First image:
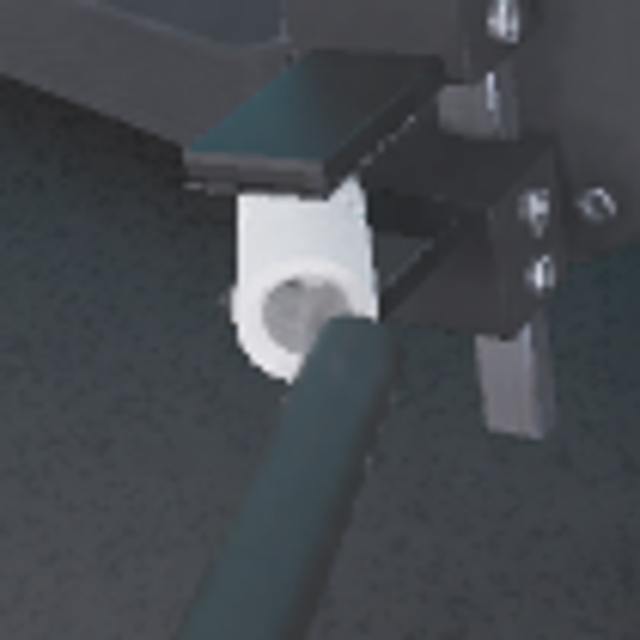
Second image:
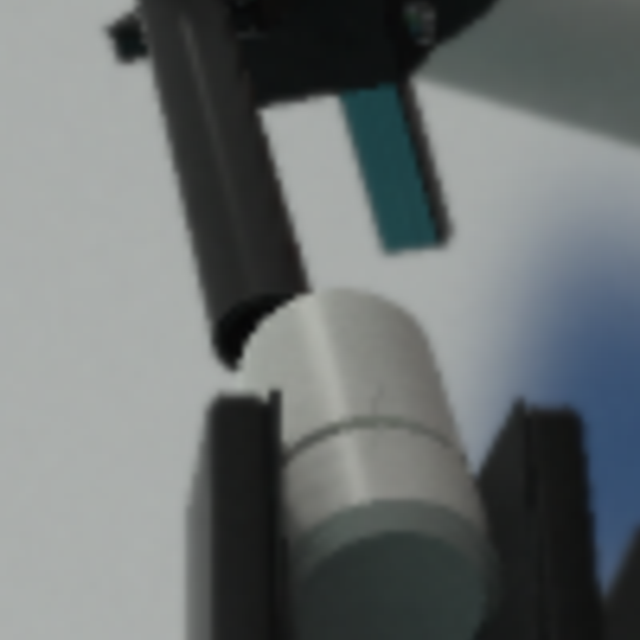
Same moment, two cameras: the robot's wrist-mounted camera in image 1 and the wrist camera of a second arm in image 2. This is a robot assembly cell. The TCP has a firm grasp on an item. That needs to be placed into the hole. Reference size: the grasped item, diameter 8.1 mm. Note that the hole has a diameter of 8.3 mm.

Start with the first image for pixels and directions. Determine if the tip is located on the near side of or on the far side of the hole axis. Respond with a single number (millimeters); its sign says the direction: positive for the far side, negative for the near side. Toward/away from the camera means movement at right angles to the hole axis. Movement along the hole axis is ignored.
-3.5

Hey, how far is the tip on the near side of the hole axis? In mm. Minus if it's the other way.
3.5

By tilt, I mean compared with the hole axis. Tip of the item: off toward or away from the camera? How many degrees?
Away, 4°

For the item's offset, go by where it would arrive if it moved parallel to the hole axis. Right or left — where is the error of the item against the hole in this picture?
Right

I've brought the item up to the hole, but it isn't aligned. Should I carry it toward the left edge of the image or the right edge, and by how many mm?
The left edge, 4.0 mm
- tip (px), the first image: (356, 357)
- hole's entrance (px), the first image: (307, 321)
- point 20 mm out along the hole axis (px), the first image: (313, 441)
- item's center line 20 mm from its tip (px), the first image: (308, 475)
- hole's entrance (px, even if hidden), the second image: (337, 377)
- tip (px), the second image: (267, 336)
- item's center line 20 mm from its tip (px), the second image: (225, 171)
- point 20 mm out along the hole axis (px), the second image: (303, 240)
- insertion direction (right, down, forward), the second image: [-0.03, 0.60, -0.80]
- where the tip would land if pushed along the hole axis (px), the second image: (284, 431)
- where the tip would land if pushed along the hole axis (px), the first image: (349, 285)
